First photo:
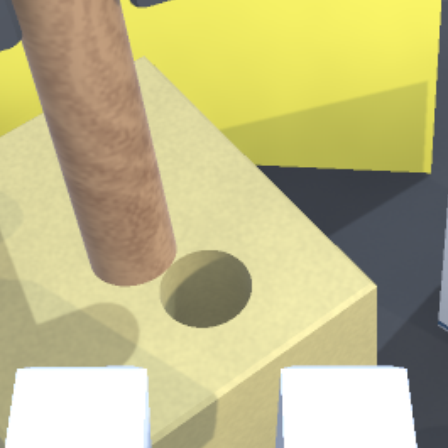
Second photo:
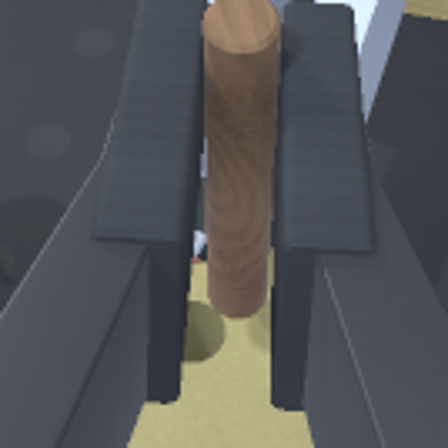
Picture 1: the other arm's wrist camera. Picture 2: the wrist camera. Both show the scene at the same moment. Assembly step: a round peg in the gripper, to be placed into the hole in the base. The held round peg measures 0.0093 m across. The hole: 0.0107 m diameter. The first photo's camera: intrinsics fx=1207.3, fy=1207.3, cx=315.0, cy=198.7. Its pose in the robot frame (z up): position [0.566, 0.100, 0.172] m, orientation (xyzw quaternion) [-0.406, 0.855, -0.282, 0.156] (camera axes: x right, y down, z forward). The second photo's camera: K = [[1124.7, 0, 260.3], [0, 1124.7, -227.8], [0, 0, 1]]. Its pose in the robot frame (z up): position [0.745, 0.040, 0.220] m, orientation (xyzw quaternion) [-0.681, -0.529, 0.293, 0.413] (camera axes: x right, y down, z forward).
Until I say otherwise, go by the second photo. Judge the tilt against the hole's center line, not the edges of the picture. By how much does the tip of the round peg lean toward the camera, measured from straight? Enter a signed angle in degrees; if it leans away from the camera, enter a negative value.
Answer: -9°
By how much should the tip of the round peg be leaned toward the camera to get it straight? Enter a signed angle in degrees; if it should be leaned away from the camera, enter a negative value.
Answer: 9°
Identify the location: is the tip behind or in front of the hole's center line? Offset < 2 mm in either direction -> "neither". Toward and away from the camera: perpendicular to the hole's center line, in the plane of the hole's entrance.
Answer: neither
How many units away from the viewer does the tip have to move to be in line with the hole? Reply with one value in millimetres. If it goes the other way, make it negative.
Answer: 0.1
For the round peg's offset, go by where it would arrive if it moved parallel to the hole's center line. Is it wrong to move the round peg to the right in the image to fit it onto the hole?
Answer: Yes
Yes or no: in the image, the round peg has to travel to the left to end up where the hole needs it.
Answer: Yes
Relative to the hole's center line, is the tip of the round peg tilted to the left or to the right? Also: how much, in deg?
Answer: 1° right
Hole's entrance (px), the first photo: (205, 288)
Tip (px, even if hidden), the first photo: (134, 257)
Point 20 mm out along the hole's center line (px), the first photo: (184, 179)
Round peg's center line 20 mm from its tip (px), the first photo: (96, 115)
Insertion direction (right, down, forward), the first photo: [0.04, 0.61, 0.79]
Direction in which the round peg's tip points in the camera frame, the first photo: [0.08, 0.71, 0.69]
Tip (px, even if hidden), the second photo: (237, 291)
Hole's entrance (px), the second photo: (191, 331)
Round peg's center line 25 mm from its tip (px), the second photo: (239, 200)
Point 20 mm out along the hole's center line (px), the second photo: (193, 246)
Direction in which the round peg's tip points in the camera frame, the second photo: [-0.02, 0.79, 0.61]
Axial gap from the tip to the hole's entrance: 10.1 mm
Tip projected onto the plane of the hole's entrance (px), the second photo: (235, 332)
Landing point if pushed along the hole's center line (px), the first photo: (148, 308)
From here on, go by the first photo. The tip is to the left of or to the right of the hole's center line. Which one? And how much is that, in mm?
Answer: 6.9 mm left
